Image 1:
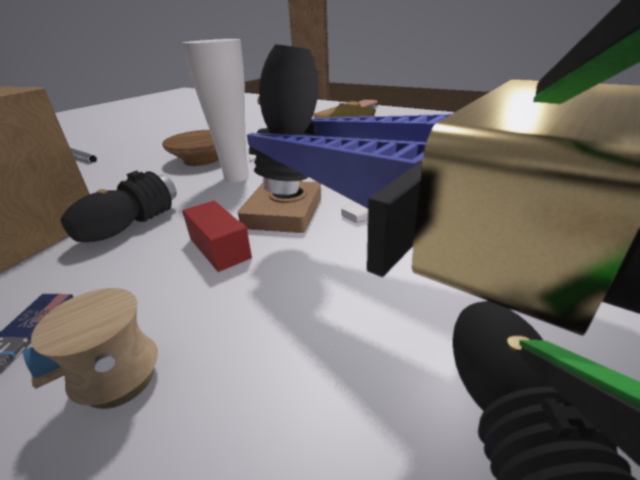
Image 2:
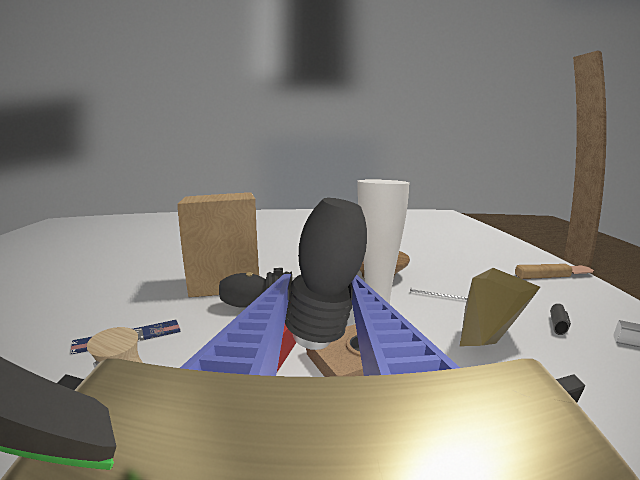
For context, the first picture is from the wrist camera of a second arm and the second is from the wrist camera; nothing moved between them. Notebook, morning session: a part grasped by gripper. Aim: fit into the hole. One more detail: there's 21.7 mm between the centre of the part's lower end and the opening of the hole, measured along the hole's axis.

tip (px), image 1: (280, 188)
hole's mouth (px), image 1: (288, 192)
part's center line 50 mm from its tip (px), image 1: (288, 92)
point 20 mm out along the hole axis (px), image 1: (285, 164)
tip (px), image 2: (311, 337)
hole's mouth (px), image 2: (367, 342)
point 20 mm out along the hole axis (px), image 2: (369, 314)
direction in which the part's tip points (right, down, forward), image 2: [-0.19, 0.92, 0.33]
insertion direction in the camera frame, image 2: [0.00, 0.97, 0.26]
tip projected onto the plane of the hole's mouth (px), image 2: (312, 370)
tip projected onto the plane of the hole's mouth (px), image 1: (284, 222)
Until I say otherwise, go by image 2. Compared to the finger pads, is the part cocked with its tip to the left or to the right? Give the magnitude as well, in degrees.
left, 11.0 deg
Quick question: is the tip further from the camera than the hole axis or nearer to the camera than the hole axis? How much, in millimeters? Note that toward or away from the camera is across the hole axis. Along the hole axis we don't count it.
nearer, 30 mm
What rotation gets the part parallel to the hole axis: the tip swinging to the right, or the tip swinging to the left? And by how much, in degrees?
right, 11.4 deg
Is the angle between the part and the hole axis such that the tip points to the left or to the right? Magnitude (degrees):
left, 11.4 deg
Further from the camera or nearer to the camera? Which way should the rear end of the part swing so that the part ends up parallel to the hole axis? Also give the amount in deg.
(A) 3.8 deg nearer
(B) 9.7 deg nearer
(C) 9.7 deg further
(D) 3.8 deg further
D
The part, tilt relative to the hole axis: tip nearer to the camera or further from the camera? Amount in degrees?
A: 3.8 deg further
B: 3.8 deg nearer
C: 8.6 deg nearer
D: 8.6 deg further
A
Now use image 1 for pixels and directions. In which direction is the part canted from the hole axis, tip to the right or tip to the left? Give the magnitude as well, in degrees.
left, 11.1 deg
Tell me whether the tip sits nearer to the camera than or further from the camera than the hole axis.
nearer
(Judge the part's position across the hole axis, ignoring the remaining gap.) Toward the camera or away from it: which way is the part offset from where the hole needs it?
Toward
